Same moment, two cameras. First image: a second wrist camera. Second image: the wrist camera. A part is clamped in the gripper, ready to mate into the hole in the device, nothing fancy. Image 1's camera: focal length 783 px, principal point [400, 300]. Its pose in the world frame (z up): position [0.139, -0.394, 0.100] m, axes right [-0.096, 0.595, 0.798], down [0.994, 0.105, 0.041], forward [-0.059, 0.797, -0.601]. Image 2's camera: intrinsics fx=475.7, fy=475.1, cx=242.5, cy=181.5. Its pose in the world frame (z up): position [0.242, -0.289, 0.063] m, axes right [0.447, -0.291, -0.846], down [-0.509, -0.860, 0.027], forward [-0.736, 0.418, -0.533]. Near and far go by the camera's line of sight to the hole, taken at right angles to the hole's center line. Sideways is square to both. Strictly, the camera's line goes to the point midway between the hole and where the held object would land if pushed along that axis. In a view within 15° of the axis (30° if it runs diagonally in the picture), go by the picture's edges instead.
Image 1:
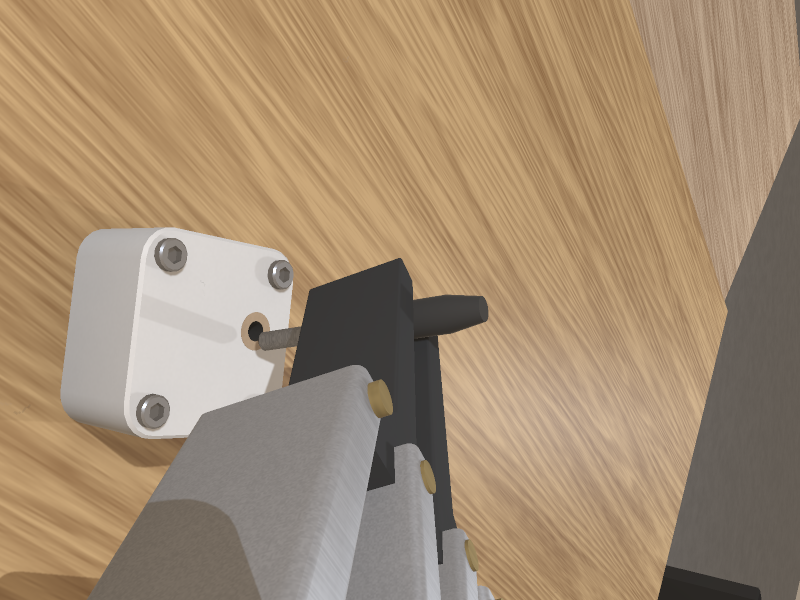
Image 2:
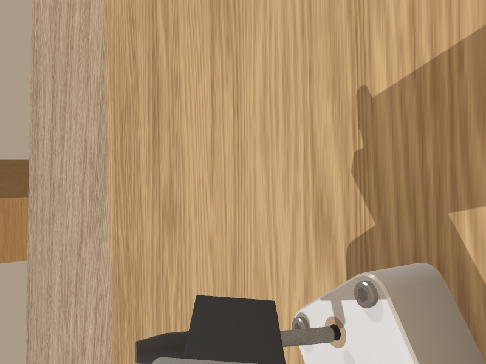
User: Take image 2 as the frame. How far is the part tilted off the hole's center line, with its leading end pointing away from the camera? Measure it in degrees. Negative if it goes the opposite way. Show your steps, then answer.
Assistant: If it were straight, the part would be seen about 50° from end-on
It's seen about 63° from end-on
Its back end leans 63 - 50 = 13° away from the camera, so its leading end points toward the camera
Answer: -13
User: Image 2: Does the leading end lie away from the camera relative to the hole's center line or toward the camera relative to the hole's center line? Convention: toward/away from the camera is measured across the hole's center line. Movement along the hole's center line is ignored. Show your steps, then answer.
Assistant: Image 2: leading end at [332, 334], hole at [335, 332]
Image 1: leading end at [262, 341], hole at [255, 331]
Let g be the gap along the axis, d the offset away from image 2's camera, and s the offset downward in image 2
s ≈ 0.3 mm
In image 2 it looks 0.9 mm out along the axis: 0.76 g + 0.65 d = 0.9
In image 1 it looks 2.1 mm across the axis (down is positive): -0.99 d - 0.11 s = 2.1
Solving: g = 3.0 mm, d = -2.2 mm
Answer: Toward
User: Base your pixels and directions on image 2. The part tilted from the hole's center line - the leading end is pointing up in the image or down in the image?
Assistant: Down
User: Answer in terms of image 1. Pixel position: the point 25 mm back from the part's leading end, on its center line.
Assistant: [364, 326]
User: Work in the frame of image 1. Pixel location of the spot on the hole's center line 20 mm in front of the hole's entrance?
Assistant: [324, 337]
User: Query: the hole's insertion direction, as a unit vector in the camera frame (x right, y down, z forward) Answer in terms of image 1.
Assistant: [-0.80, -0.04, 0.60]
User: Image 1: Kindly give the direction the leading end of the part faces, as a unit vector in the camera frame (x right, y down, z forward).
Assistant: [-0.89, 0.14, 0.44]
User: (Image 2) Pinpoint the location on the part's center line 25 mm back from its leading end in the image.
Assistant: [240, 342]
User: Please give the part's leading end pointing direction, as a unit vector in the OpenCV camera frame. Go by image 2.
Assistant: [0.95, 0.01, 0.30]
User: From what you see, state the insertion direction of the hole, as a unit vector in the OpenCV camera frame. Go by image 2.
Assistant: [0.85, -0.03, 0.53]
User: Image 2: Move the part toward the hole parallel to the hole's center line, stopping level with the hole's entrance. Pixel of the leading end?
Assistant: [340, 332]
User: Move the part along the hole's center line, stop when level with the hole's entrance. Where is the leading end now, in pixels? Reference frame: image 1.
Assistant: [252, 340]
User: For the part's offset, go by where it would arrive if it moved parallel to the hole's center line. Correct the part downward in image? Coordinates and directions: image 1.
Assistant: No
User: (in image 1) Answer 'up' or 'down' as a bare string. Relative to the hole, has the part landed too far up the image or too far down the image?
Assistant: down
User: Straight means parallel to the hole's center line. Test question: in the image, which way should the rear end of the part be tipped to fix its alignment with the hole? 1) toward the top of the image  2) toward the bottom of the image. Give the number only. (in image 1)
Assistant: 2
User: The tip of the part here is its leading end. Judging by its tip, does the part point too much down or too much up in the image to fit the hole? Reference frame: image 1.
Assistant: down
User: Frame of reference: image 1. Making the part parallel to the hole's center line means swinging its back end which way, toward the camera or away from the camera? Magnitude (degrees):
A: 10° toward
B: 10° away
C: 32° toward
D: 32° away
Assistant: A
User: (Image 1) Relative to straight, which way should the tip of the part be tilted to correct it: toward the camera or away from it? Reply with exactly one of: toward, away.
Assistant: away
